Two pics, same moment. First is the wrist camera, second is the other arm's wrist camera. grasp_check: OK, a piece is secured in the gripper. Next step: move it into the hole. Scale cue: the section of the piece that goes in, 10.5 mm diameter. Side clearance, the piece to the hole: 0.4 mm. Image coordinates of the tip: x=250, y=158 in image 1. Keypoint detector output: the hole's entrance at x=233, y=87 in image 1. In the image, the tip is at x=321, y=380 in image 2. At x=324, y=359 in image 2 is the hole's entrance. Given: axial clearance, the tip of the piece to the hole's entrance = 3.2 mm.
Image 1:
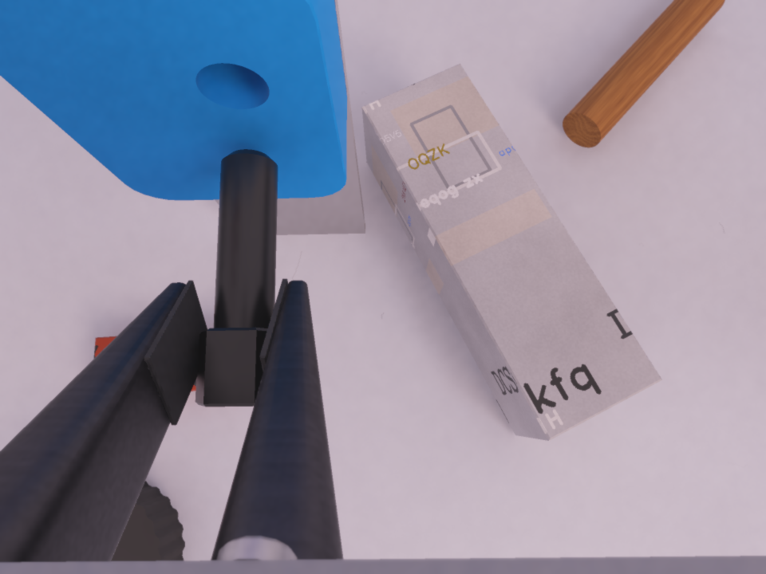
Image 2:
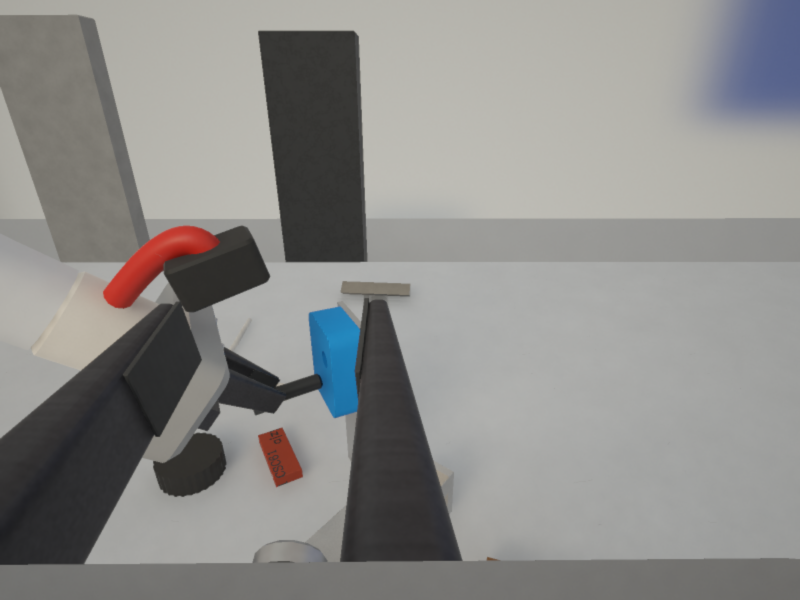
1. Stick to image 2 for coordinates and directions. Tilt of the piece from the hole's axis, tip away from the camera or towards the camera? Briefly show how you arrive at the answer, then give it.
If it were straight, the piece would be seen about 79° from end-on
It's seen about 81° from end-on
Its tail end leans 81 - 79 = 2° away from the camera, so its tip points towards the camera
Answer: Towards
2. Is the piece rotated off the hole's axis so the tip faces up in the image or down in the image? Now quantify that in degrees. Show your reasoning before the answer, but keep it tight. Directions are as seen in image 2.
Tip at x=321, y=380
20 mm back along its center line: x=291, y=390
If it were straight, that would be at x=291, y=388
The difference has a component of 2.1 px down in the image
At about 1.55 px/mm, that's 2.1 / 1.55 = 1.4 mm
Its tail end leans asin(1.4 / 20) = 4° that way, so its tip points up in the image
Answer: 4° up
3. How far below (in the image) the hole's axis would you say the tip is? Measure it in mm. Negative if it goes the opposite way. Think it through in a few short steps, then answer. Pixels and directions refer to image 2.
Tip at x=321, y=380, hole at x=324, y=359
Gap along the axis ≈ 3.2 mm
Pushed straight in, it lands at x=325, y=379
Its miss has a component of 19.3 px down in the image
Scale that way ≈ 1.52 px/mm
Offset = 19.3 / 1.52 = 12.7 mm
Answer: 12.7
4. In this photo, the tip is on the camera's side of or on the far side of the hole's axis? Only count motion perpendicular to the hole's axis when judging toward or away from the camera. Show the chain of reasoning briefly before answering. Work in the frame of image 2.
Image 2: tip at x=321, y=380, hole at x=324, y=359
Image 1: tip at x=250, y=158, hole at x=233, y=87
Let g be the gap along the axis, d the offset away from image 2's camera, and s the offset downward in image 2
s ≈ 12.6 mm
In image 2 it looks 5.3 mm out along the axis: 0.98 g + 0.21 d = 5.3
In image 1 it looks 4.0 mm across the axis (right is positive): -0.6 d + 0.8 s = 4.0
Solving: g = 3.2 mm, d = 10.1 mm
Answer: Far side
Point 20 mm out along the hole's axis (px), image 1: x=224, y=203
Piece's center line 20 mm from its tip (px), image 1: x=246, y=260
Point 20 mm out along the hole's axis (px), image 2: x=294, y=366
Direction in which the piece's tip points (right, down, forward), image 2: [0.90, -0.26, 0.36]
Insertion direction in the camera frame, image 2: [0.90, -0.19, 0.40]
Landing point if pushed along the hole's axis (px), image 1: x=251, y=142
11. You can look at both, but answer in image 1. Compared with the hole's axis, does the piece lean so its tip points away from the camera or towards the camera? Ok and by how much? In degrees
4° towards
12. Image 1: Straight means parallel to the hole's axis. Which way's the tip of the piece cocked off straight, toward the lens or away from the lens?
Toward
